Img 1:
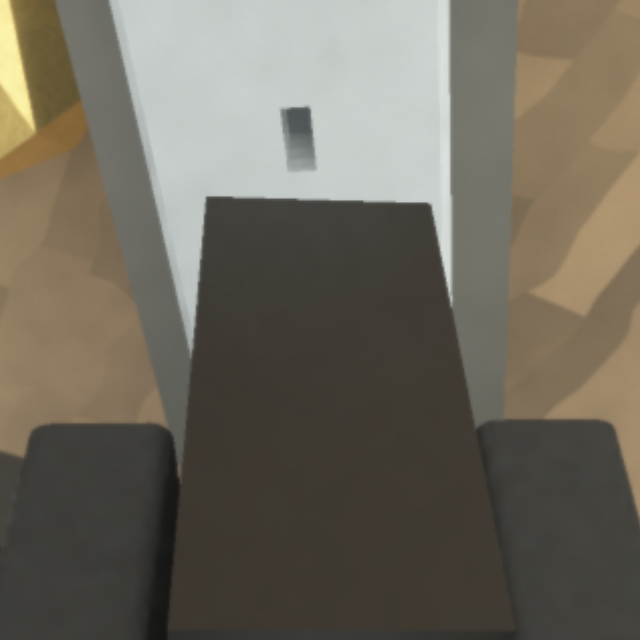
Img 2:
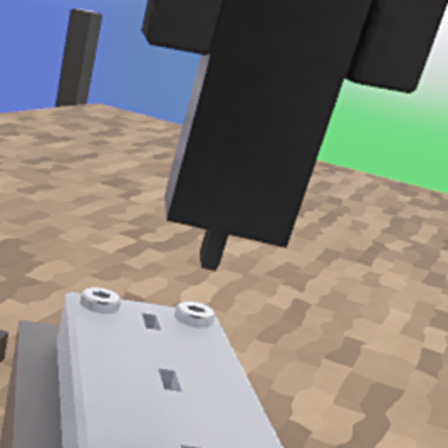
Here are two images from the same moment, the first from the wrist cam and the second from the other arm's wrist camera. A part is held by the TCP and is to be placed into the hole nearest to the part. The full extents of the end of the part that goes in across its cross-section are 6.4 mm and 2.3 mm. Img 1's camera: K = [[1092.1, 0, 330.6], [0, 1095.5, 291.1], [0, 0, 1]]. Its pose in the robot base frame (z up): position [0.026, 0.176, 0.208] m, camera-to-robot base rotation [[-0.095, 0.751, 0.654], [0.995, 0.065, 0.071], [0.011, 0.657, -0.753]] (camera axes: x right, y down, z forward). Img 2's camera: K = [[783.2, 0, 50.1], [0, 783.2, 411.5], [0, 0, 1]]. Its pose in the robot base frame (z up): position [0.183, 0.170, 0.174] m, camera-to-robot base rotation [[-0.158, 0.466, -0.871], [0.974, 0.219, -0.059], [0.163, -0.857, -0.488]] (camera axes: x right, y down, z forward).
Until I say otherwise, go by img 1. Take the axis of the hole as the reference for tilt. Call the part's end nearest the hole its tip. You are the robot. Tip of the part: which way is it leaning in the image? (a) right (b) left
b
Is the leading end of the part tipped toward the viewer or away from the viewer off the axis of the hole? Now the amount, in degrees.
away, 3°
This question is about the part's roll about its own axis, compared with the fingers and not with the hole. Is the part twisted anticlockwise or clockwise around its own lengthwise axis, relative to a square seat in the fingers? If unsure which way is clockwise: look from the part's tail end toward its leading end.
clockwise
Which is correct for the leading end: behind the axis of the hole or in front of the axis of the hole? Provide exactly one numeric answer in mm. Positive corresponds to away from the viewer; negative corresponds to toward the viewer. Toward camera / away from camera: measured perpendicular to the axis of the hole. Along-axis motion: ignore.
-1
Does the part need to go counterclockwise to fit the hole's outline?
Yes
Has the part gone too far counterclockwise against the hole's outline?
No
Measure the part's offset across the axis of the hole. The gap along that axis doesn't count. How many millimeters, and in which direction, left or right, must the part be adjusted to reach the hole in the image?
1 mm, left
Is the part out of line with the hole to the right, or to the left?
right
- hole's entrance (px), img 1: [298, 140]
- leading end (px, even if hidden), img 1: [310, 251]
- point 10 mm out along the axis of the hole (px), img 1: [297, 208]
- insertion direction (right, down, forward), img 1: [-0.01, -0.66, 0.75]
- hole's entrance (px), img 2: [169, 379]
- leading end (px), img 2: [207, 264]
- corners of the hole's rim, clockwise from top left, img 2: [157, 368], [175, 370], [182, 392], [164, 389]
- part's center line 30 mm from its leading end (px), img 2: [279, 21]
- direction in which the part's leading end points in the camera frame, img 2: [-0.20, 0.87, 0.45]
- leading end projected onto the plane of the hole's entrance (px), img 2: [176, 377]
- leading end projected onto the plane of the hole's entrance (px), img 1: [310, 127]
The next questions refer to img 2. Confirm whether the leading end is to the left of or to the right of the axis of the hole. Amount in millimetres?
right, 1 mm
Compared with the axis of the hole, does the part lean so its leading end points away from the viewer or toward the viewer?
toward
